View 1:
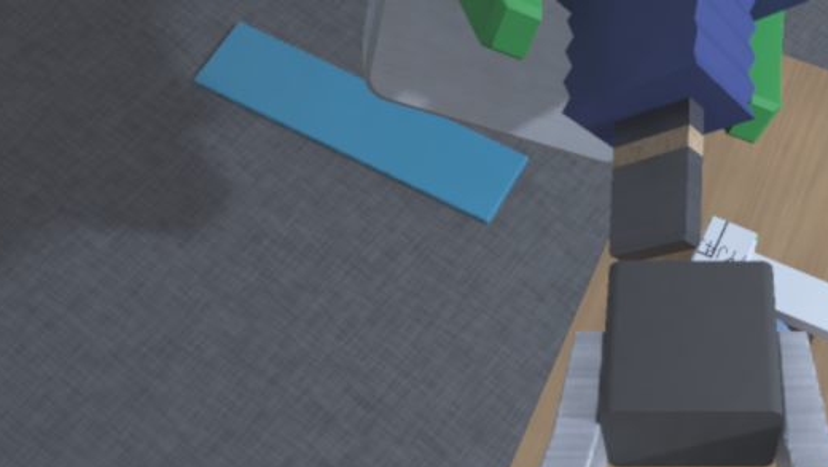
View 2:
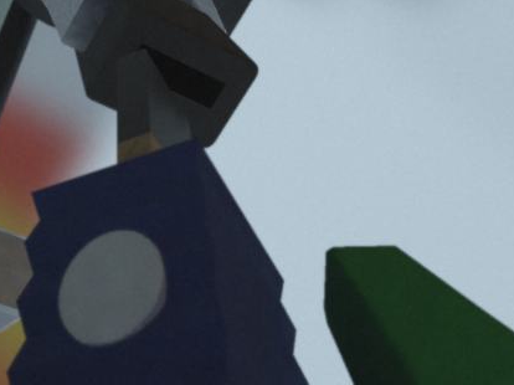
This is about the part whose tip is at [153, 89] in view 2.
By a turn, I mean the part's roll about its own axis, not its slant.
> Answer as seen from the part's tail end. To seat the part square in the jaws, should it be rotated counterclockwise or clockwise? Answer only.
Clockwise

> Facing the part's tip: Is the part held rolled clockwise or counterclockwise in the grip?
Clockwise

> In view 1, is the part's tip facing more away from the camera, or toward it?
Toward
